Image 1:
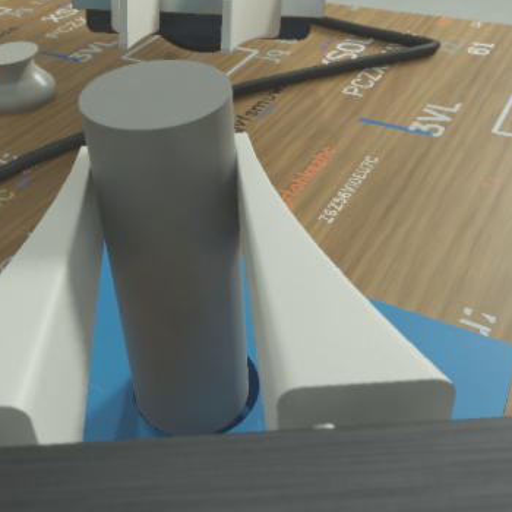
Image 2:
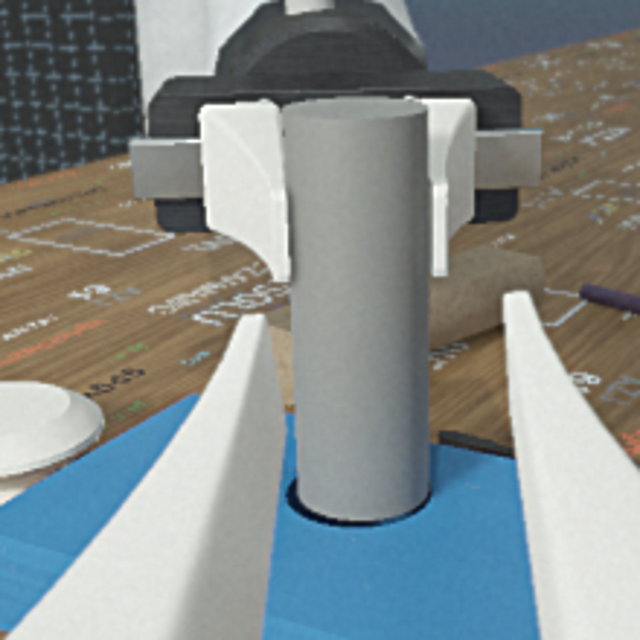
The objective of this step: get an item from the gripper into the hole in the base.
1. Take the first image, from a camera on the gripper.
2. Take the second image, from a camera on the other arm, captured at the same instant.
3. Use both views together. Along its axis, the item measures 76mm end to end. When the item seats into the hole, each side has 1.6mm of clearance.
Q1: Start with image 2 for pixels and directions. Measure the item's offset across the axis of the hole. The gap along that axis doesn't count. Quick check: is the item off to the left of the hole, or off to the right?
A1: It's off to the right.
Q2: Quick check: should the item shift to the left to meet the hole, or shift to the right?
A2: It should shift to the left.
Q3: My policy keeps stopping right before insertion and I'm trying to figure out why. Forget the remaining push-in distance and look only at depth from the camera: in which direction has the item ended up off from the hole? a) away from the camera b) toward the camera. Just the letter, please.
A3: a
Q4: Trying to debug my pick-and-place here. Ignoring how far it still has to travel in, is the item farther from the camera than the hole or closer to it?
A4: Farther
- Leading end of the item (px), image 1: (191, 387)
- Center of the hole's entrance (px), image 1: (195, 383)
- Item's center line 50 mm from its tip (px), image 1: (169, 213)
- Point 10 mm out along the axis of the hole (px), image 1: (192, 354)
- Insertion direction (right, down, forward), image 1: [0.10, 0.84, 0.53]
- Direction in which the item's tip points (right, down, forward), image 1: [0.10, 0.84, 0.53]
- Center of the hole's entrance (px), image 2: (359, 491)
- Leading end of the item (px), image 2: (363, 488)
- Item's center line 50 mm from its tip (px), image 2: (358, 248)
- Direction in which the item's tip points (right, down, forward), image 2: [0.01, 0.94, 0.35]
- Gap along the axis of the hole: 0 mm
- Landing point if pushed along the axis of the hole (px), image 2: (363, 489)
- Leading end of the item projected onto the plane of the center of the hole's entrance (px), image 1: (191, 387)
